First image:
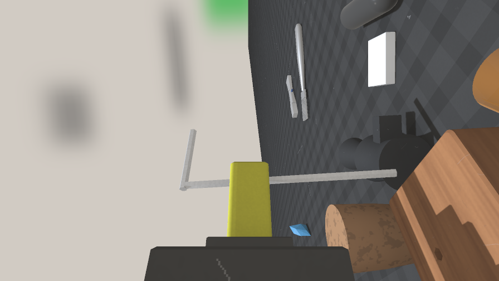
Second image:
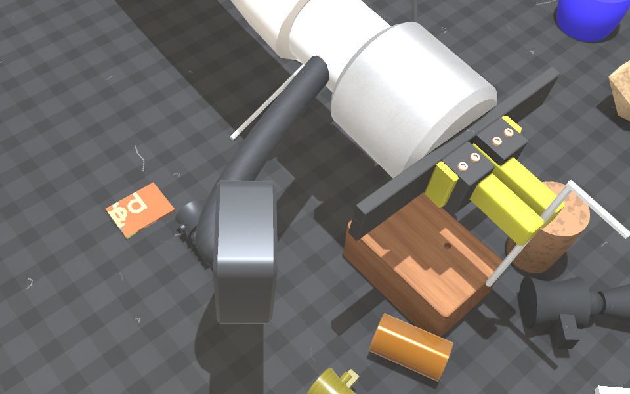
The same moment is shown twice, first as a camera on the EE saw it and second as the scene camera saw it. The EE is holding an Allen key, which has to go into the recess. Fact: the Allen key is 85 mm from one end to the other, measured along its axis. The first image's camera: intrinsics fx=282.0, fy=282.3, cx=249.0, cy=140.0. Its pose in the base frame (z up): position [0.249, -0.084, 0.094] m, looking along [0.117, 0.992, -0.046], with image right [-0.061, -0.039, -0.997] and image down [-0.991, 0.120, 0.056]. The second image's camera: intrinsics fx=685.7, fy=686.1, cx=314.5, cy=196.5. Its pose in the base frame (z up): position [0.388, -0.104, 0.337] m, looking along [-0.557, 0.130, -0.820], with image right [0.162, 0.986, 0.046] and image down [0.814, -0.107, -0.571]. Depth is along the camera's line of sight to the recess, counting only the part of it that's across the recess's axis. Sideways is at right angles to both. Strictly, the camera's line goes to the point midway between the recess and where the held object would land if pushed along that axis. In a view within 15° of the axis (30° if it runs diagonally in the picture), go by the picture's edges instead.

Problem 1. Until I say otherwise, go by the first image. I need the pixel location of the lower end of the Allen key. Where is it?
[395, 172]
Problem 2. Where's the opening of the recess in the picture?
[437, 254]
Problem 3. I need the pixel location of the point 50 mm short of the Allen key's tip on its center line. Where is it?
[264, 180]
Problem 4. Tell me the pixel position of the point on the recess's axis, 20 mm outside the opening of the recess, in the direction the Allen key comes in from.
[376, 259]
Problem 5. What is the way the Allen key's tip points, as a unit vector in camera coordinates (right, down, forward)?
[0.99, -0.08, -0.12]
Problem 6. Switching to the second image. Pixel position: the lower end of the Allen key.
[488, 284]
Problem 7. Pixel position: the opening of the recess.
[447, 245]
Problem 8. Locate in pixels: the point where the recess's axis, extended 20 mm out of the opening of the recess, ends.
[456, 224]
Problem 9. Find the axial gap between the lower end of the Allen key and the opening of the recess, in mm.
3.2 mm
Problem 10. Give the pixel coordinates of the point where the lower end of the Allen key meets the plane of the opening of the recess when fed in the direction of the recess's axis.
[486, 287]
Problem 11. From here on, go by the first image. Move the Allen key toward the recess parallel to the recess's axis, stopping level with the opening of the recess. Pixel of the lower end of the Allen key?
[404, 172]
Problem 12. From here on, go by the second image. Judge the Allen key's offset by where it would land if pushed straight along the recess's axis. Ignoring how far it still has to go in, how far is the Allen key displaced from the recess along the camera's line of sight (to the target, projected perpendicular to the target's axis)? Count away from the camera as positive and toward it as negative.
-13.1 mm
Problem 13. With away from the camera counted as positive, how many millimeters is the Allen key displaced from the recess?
-13.1 mm
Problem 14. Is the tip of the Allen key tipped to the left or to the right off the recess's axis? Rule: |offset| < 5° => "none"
left
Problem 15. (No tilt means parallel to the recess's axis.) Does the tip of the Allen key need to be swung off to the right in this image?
Yes.
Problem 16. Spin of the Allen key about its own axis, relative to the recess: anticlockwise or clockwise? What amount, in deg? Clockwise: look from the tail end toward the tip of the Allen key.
Hard to tell from this view: somewhere between 25° clockwise and 6° anticlockwise. A closer look or another angle would help.
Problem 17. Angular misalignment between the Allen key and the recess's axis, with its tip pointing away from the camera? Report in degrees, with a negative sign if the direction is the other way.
-6
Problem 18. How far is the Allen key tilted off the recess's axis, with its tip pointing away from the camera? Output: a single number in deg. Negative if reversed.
-6
